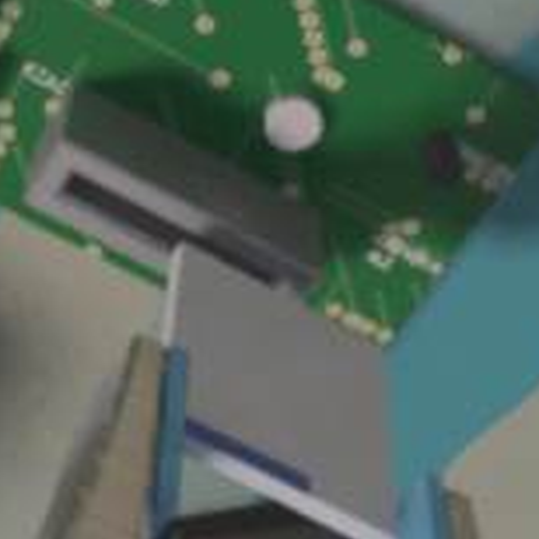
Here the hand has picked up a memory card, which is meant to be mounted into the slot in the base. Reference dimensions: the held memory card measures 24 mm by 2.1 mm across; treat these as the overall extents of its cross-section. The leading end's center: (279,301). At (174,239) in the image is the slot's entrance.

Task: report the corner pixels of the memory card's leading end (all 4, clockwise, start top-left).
(182,240), (383,346), (372,360), (172,255)
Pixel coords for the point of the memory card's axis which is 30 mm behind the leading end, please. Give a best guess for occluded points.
(276,475)
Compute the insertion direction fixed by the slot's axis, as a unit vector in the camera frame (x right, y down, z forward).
[0.00, -0.48, 0.88]
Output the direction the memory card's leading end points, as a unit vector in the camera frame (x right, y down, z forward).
[0.01, -0.48, 0.88]
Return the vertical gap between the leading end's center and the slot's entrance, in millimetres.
2.4 mm
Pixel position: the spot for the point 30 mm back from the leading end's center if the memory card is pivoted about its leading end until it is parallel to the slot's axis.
(280,478)
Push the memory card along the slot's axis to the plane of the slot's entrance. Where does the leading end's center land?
(279,289)
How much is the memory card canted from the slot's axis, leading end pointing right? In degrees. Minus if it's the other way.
+1
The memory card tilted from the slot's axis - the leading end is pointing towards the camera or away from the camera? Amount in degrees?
0°
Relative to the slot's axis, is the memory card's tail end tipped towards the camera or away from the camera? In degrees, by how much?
0°
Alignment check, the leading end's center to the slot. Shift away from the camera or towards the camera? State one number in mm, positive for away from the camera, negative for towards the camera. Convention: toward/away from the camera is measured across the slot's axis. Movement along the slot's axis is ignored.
-5.4
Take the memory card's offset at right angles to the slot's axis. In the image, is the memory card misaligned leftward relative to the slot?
No
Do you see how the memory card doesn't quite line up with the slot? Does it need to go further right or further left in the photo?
It needs to go further left.
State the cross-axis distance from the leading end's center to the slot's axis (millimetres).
12.2 mm
